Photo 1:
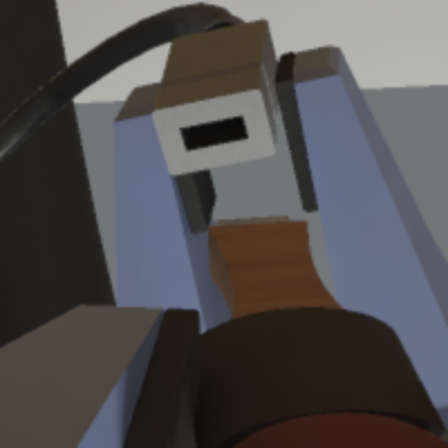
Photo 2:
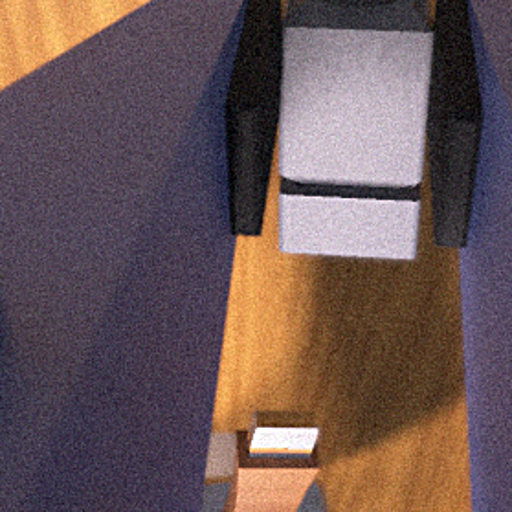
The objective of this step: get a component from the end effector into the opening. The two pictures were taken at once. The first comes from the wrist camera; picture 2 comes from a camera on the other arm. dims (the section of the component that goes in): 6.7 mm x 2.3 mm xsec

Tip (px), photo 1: (252, 229)
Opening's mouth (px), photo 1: (214, 133)
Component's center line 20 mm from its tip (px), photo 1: (281, 317)
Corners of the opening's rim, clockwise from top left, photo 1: (179, 128), (243, 114), (249, 138), (186, 151)
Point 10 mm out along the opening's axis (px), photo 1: (207, 174)
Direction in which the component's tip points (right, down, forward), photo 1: [-0.12, -0.46, 0.88]
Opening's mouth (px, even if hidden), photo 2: (347, 229)
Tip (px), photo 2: (286, 419)
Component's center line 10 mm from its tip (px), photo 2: (269, 475)
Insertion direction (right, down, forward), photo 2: [0.01, -0.89, -0.45]
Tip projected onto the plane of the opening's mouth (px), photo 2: (288, 222)
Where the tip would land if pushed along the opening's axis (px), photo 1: (262, 117)
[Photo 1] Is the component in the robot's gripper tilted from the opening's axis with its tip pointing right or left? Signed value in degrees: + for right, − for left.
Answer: -8
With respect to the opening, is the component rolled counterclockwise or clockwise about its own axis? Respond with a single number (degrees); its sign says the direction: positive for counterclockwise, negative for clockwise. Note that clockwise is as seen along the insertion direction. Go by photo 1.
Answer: -12
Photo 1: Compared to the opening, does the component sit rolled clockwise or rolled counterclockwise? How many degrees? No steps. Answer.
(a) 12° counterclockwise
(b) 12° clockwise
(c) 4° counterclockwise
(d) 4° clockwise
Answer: b
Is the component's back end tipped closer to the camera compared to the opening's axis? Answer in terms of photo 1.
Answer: Yes
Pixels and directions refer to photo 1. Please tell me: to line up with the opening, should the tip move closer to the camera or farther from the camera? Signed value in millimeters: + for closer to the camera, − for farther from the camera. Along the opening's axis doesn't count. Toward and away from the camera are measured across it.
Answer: -2.6
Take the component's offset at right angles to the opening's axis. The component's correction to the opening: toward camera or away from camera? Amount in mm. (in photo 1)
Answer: Away from camera, 2.6 mm.
